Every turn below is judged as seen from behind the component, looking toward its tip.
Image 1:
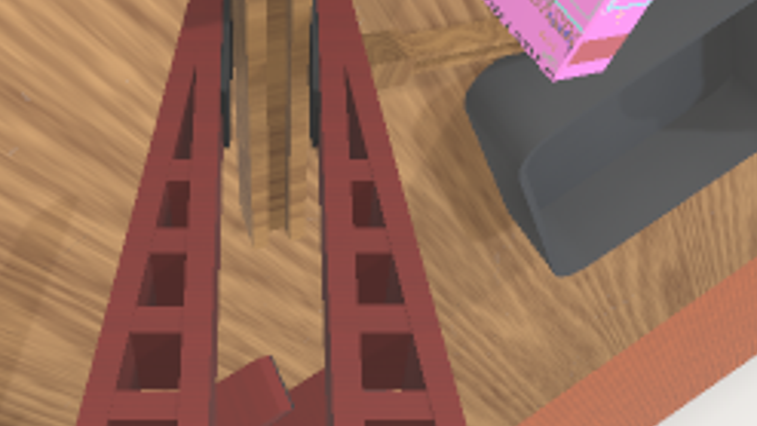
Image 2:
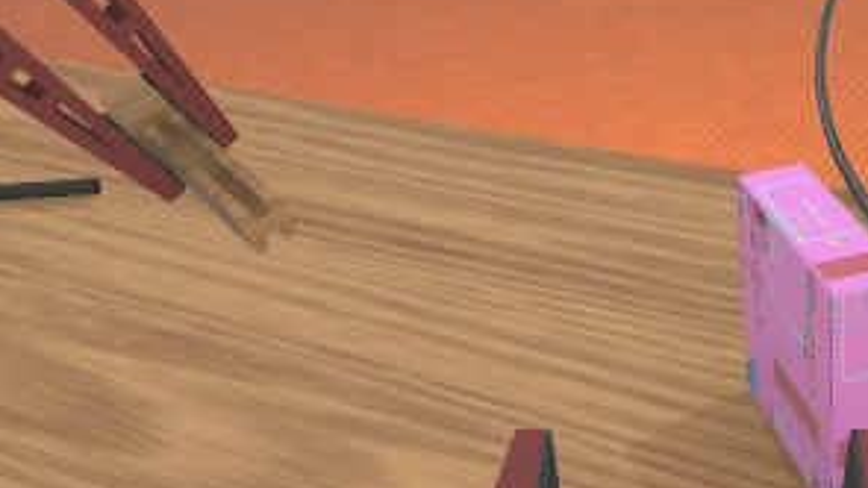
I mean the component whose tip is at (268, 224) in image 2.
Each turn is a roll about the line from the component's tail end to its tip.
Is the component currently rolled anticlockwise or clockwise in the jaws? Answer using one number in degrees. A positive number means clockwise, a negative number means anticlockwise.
-16
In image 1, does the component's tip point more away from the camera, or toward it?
Away
